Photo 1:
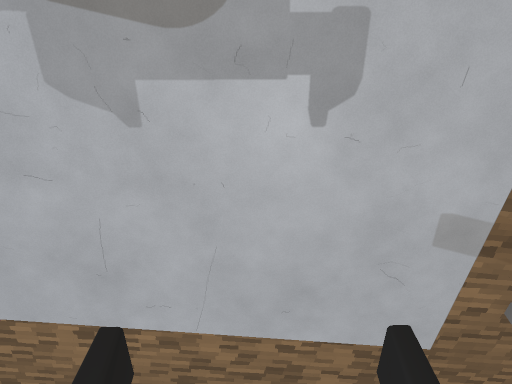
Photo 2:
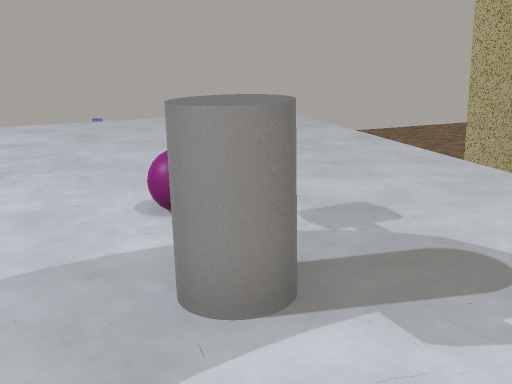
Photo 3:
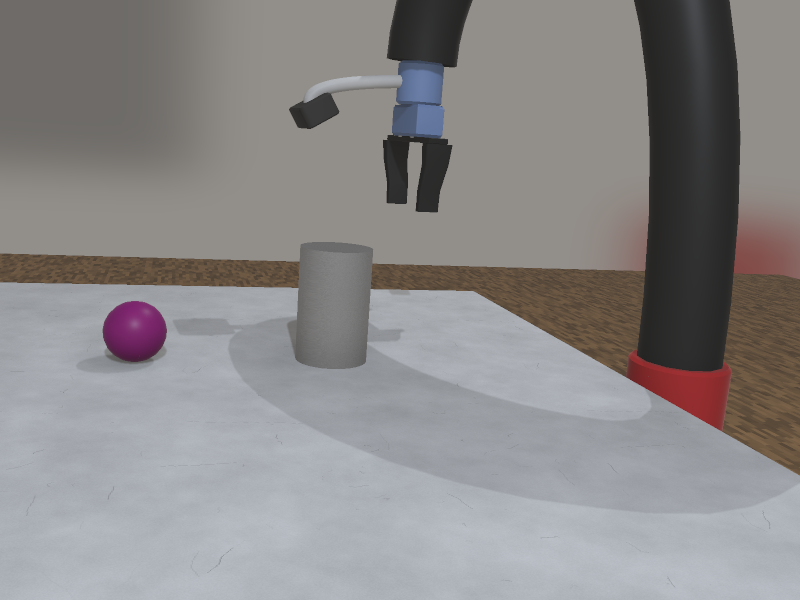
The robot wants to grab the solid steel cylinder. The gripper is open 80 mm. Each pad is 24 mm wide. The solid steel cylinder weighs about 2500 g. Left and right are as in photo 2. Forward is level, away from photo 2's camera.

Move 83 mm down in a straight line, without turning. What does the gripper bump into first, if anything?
Nothing
